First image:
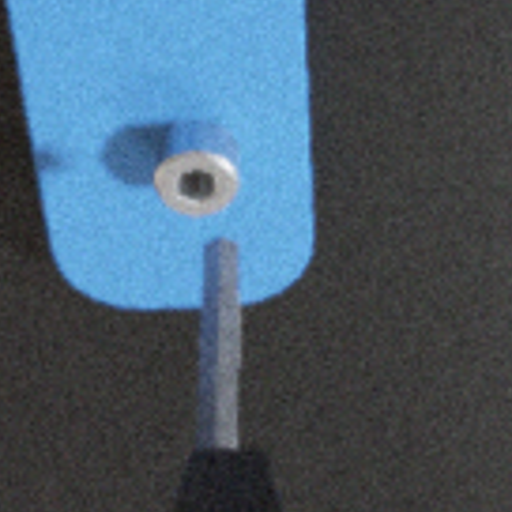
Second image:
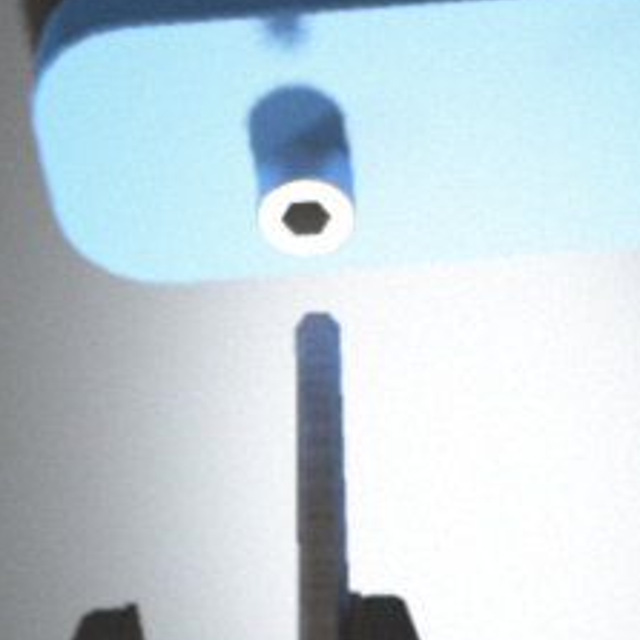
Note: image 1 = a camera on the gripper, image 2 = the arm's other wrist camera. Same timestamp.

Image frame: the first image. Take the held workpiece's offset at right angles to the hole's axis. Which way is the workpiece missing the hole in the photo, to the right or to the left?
It's missing it to the right.

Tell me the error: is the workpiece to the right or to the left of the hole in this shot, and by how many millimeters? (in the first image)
To the right, 2.8 millimeters

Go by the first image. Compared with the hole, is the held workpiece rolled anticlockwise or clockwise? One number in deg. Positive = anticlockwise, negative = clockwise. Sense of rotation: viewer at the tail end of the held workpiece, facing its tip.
-1

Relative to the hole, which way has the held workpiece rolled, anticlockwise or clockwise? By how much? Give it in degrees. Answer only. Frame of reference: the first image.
1° clockwise

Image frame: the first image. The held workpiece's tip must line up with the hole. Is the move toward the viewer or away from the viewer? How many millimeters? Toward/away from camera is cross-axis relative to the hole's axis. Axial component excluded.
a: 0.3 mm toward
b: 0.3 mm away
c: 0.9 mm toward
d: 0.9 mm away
d

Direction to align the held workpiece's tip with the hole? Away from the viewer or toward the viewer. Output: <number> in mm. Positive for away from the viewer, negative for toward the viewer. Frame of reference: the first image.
0.9

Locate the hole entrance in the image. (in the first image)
(196, 186)

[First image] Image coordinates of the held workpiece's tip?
(221, 249)

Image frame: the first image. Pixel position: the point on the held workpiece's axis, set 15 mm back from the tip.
(218, 361)

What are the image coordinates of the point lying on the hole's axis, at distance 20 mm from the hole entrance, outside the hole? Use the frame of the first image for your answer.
(189, 324)

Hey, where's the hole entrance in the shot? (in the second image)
(306, 218)

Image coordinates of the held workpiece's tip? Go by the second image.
(317, 324)

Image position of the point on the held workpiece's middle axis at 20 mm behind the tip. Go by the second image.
(321, 503)

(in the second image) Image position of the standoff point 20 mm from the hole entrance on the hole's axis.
(308, 380)

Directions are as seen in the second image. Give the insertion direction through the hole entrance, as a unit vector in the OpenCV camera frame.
[-0.03, -0.68, 0.73]

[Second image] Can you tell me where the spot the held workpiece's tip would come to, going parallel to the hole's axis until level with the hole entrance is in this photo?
(316, 243)

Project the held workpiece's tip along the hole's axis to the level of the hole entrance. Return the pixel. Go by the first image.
(223, 180)

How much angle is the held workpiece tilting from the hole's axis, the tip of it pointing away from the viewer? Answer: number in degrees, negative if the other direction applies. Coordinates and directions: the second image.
0
